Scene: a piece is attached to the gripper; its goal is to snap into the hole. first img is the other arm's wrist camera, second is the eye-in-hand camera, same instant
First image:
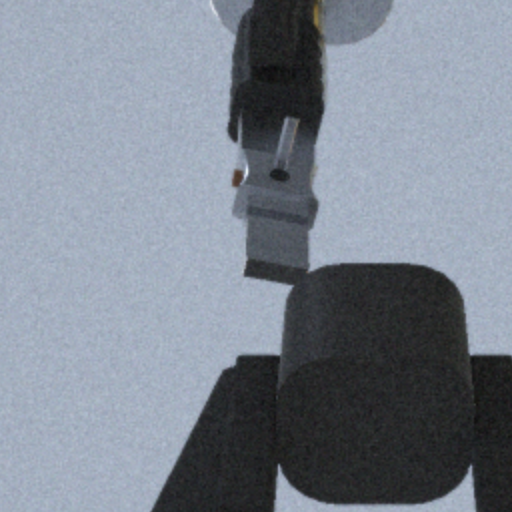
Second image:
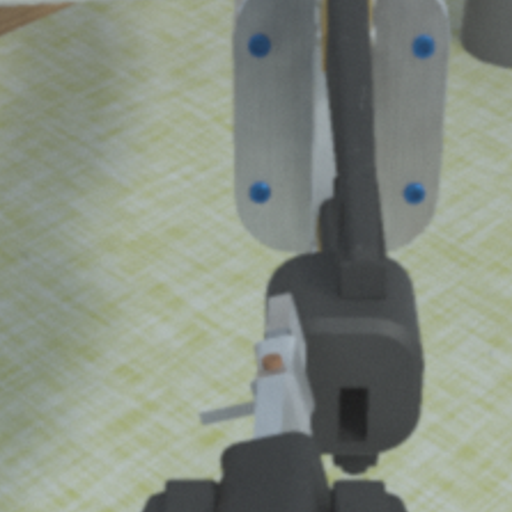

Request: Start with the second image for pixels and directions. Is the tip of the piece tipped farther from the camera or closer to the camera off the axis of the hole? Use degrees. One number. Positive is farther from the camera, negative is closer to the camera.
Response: +3.3

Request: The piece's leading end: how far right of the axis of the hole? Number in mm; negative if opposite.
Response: -10

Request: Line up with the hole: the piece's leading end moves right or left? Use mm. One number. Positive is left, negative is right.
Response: -10

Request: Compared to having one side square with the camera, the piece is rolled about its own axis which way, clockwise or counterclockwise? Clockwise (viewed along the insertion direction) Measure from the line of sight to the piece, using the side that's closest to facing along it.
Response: Counterclockwise

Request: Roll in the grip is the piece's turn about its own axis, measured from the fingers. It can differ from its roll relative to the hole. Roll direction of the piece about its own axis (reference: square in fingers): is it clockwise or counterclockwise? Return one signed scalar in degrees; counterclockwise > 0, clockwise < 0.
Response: +14.9

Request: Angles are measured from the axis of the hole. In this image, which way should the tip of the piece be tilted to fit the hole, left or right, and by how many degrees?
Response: Left, 1.5 degrees

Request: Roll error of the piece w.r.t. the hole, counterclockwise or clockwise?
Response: Counterclockwise

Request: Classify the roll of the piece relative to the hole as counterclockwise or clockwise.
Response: Counterclockwise

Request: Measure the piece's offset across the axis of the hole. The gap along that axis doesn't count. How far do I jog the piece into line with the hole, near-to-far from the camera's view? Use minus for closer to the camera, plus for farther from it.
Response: +19 mm
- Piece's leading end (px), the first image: (275, 272)
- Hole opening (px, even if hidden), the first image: (402, 339)
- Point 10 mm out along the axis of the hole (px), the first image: (401, 302)
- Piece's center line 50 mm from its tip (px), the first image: (275, 111)
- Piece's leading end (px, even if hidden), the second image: (287, 321)
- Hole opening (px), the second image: (353, 415)
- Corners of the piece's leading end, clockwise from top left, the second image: (269, 297), (290, 293), (304, 343), (284, 348)
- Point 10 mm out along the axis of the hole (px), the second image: (355, 450)
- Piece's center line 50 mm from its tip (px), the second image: (277, 499)
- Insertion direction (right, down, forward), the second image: [0.00, -0.59, 0.80]
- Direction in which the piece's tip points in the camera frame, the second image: [0.02, -0.55, 0.84]
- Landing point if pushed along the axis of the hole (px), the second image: (287, 316)
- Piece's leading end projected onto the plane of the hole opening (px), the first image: (274, 278)

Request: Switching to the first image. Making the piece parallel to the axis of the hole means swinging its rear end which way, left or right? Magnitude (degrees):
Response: Right, 3.2°

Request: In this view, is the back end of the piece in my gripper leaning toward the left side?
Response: Yes

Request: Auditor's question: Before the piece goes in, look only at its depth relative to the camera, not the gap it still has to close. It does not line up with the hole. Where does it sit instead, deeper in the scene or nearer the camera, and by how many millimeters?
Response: Nearer the camera, 10 mm

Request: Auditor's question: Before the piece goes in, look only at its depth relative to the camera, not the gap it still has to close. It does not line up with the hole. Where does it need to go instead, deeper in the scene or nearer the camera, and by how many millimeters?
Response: Deeper in the scene, 10 mm
